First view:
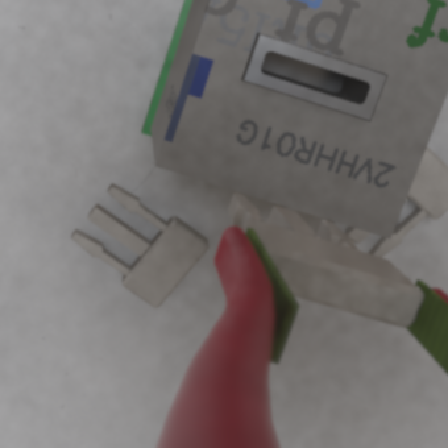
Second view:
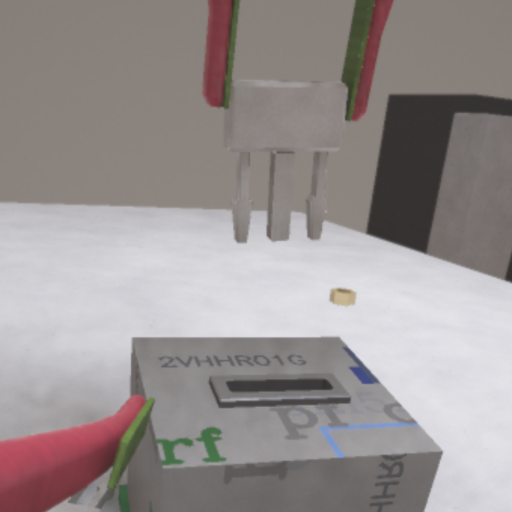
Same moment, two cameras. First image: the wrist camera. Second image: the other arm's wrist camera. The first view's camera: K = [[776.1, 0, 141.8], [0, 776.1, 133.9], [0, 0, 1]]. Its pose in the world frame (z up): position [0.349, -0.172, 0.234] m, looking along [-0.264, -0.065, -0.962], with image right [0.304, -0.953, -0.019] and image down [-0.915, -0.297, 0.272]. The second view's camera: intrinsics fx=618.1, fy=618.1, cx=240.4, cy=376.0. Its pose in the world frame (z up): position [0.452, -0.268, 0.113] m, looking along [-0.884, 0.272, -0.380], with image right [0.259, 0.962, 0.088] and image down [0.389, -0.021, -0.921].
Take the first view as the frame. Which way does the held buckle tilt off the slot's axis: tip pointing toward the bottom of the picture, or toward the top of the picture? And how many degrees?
1.7° up
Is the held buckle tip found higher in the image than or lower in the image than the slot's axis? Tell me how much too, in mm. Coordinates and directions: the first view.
25.3 mm lower
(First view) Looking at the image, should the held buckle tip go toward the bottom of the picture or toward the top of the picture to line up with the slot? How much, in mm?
25.3 mm up
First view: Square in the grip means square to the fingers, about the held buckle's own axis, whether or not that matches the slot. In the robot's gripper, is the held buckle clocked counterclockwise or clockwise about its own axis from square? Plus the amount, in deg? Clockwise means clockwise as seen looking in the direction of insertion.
0.9° clockwise
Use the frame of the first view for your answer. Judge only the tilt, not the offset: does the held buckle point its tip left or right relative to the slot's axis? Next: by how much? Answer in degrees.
4.5° left
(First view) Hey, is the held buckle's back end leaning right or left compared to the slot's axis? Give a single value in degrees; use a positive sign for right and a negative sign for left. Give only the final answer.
4.5
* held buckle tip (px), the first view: (280, 216)
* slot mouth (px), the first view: (315, 78)
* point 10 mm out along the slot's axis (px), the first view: (326, 83)
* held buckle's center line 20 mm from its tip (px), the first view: (309, 251)
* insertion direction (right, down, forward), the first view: [-0.01, -0.18, 0.98]
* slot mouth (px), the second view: (280, 385)
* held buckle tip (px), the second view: (277, 239)
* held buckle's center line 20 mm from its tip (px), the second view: (282, 158)
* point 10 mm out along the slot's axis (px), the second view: (286, 347)
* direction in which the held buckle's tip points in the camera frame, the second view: [-0.03, 0.88, 0.48]
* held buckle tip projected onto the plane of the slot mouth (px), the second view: (263, 336)
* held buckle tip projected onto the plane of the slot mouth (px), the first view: (259, 183)
